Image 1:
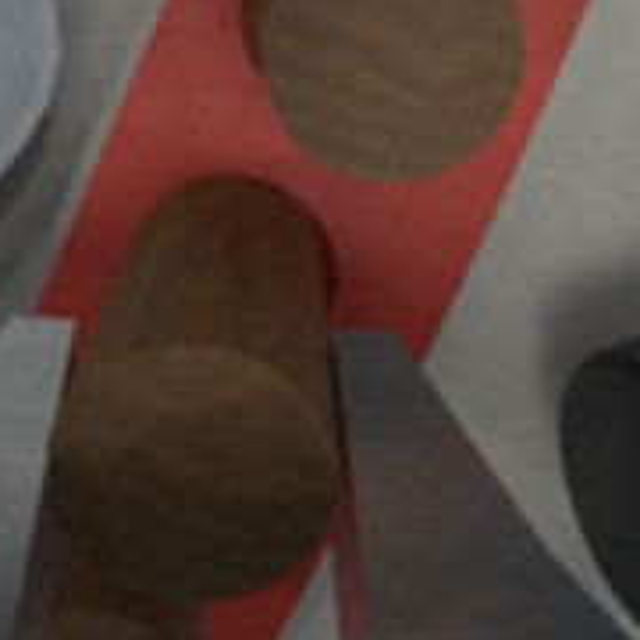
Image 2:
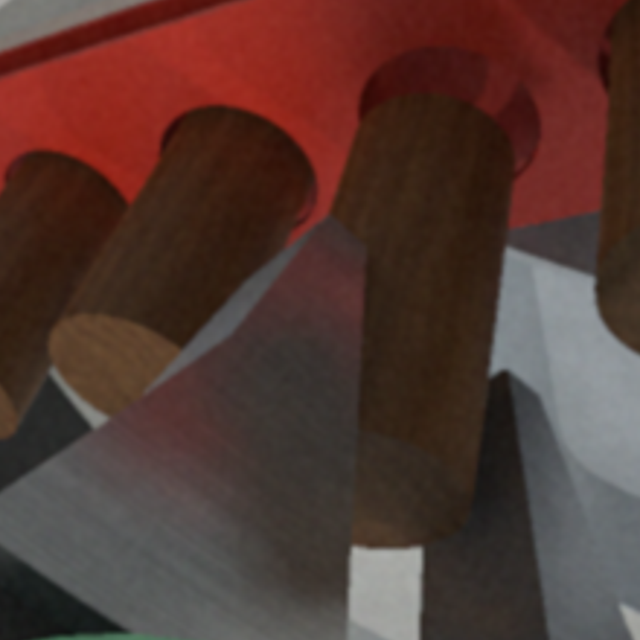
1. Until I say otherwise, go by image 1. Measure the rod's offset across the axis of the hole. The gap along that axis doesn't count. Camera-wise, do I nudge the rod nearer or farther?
farther
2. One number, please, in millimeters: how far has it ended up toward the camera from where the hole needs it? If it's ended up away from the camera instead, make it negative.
+3.0 mm
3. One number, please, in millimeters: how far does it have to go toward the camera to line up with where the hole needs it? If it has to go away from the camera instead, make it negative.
-3.0 mm
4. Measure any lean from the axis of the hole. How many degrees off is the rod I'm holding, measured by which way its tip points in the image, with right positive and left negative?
2°
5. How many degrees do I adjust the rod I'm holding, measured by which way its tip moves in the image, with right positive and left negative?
-2°
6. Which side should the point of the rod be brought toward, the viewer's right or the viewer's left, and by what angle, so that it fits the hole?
The viewer's left, 2°
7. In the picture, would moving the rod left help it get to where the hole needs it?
No
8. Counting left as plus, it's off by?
1.0 mm
